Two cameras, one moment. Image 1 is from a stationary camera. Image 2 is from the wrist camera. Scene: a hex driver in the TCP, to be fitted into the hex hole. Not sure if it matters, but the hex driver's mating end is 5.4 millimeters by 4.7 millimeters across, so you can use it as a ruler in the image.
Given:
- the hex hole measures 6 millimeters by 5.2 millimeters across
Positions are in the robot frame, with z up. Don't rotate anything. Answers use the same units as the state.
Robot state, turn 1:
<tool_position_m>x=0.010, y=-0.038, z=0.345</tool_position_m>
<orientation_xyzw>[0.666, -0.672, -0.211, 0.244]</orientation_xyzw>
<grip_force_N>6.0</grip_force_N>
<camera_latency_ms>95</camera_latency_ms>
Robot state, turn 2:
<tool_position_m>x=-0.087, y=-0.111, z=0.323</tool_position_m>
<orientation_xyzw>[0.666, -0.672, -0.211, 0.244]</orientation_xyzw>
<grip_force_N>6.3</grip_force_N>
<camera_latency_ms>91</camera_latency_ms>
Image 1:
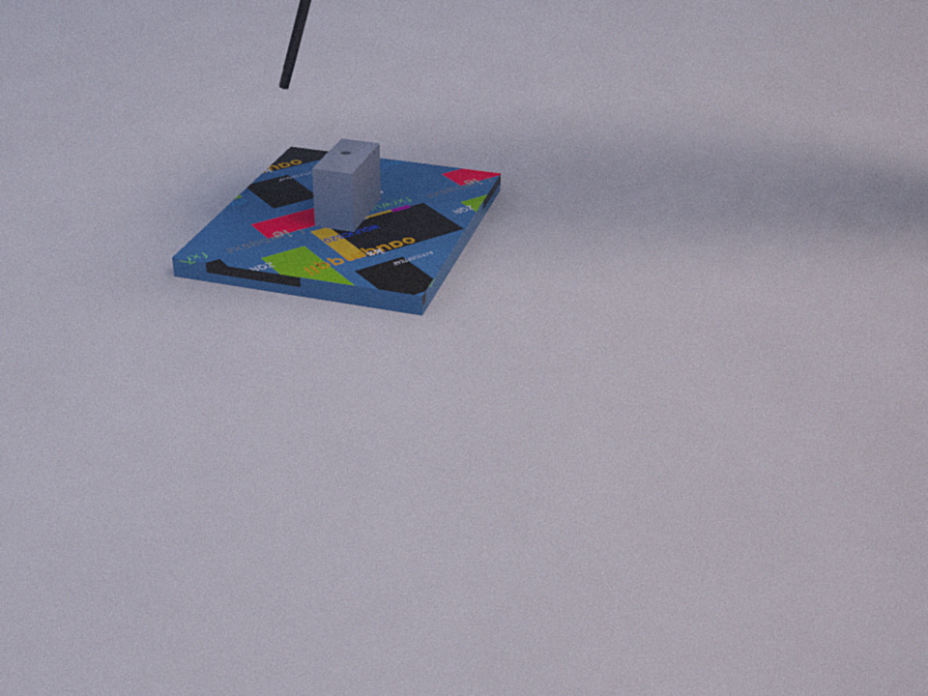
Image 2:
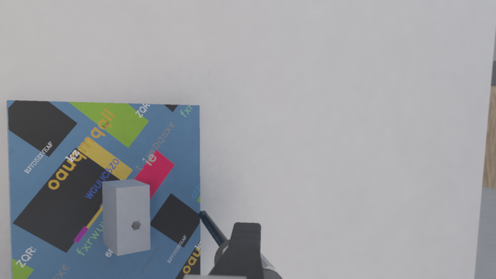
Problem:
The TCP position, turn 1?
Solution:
x=0.010, y=-0.038, z=0.345
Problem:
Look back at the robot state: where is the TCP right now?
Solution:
x=-0.087, y=-0.111, z=0.323
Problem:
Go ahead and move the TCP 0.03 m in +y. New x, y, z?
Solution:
x=-0.087, y=-0.081, z=0.323
